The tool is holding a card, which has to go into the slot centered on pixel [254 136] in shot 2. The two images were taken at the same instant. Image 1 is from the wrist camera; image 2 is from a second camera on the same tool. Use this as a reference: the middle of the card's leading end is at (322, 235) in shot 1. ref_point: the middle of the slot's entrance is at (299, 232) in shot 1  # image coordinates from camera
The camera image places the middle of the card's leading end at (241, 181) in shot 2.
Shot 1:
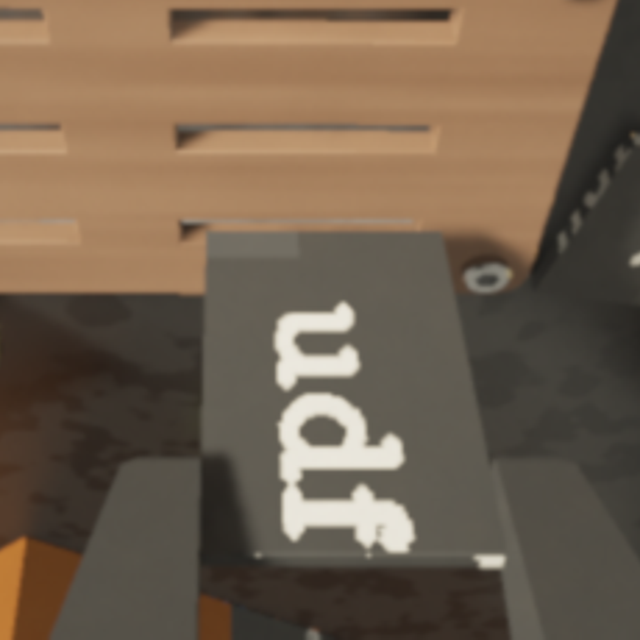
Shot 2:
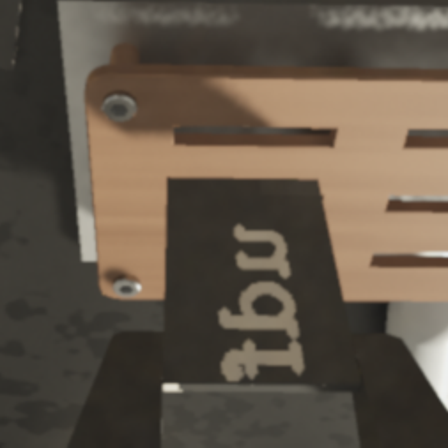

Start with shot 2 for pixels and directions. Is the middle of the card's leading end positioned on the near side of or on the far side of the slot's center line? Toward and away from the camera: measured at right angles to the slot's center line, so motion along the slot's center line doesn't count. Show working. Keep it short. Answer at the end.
Shot 2: leading end at (241, 181), slot at (254, 136)
Shot 1: leading end at (322, 235), slot at (299, 232)
Let g be the gap along the axis, d the offset away from shot 2's camera, and s the offset to the right in shot 2
s ≈ -2.9 mm
In shot 2 it looks 6.7 mm out along the axis: 0.69 g + 0.73 d + 0.01 s = 6.7
In shot 1 it looks 0.5 mm out along the axis: 0.81 g - 0.59 d + 0.05 s = 0.5
Solving: g = 4.4 mm, d = 5.0 mm
Answer: Far side

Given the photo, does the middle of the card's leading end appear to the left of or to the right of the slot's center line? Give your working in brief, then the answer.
Leading end at (241, 181), slot at (254, 136)
Gap along the axis ≈ 4.4 mm
Pushed straight in, it lands at (239, 161)
Its miss has a component of 17.7 px left
Scale that way ≈ 6.18 px/mm
Offset = 17.7 / 6.18 = 2.9 mm
Answer: Left

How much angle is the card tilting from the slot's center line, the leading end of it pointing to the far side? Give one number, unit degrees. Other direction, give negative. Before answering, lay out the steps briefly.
If it were straight, the card would be seen about 47° from end-on
It's seen about 50° from end-on
Its back end leans 50 - 47 = 3° to the far side, so its leading end points to the near side
Answer: -3
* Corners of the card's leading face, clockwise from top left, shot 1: (205, 229), (441, 229), (438, 242), (206, 242)
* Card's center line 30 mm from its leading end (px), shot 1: (350, 535)
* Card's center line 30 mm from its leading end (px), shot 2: (260, 371)
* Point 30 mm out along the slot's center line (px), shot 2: (278, 305)
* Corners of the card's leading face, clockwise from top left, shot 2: (166, 175), (318, 178), (316, 186), (166, 184)
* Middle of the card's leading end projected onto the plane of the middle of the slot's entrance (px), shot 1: (320, 200)
